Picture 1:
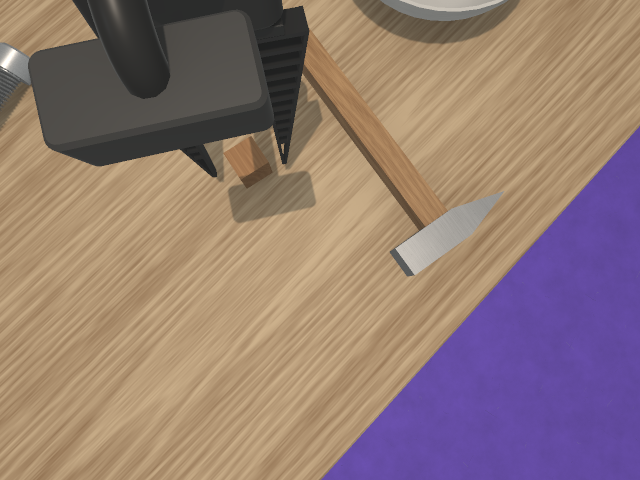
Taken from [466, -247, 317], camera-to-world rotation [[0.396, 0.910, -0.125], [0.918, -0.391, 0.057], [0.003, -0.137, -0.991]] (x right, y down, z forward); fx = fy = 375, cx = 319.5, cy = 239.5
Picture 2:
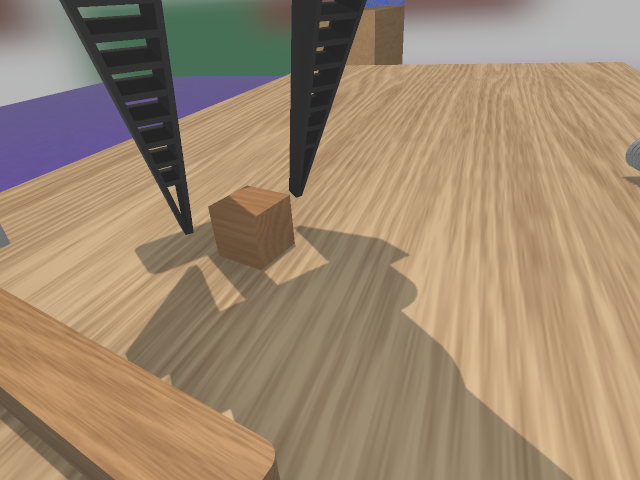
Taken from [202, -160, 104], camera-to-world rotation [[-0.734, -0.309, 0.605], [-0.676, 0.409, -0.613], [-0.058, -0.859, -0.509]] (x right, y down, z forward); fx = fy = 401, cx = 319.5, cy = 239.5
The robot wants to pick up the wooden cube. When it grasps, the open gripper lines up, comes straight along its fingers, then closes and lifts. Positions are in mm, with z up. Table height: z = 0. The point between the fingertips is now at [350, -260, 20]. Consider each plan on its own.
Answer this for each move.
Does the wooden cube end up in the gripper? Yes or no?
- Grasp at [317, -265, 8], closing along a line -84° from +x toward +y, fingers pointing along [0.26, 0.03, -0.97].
No
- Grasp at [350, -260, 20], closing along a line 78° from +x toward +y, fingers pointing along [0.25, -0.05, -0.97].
Yes
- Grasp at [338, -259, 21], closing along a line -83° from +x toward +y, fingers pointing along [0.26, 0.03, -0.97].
Yes
